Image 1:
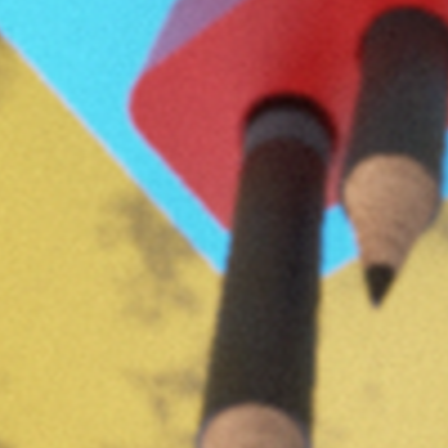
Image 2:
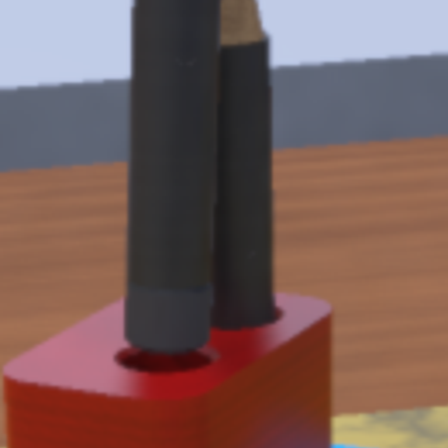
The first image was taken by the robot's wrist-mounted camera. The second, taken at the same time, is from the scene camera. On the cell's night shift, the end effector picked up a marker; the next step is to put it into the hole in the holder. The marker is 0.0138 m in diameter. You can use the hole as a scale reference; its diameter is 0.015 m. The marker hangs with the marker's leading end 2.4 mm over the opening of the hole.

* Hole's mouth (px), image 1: (289, 137)
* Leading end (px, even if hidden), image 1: (286, 147)
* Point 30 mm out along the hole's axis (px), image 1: (265, 226)
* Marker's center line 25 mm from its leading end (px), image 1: (278, 220)
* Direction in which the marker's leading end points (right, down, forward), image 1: [0.03, -0.45, 0.89]
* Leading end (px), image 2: (166, 344)
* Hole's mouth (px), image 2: (165, 356)
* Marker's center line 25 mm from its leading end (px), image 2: (171, 192)
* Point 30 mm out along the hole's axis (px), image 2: (160, 176)
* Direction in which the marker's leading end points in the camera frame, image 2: [0.00, 0.95, 0.31]
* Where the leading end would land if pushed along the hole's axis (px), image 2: (167, 358)
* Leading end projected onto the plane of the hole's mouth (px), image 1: (288, 141)
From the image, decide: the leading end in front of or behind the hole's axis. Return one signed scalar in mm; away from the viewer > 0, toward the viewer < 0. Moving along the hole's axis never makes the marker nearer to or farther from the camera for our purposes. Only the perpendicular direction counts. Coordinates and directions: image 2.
-0.7
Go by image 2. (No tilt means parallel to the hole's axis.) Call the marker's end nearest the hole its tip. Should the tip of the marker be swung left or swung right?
It should be swung right.
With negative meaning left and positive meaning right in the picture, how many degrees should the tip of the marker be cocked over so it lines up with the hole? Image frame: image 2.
3.3°
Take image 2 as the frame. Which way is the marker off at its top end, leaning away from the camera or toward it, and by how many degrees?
Away from the camera, 2.5°
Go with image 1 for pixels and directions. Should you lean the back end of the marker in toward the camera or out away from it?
away
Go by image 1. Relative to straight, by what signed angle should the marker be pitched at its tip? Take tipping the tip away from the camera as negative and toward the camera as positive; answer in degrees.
+2.0°
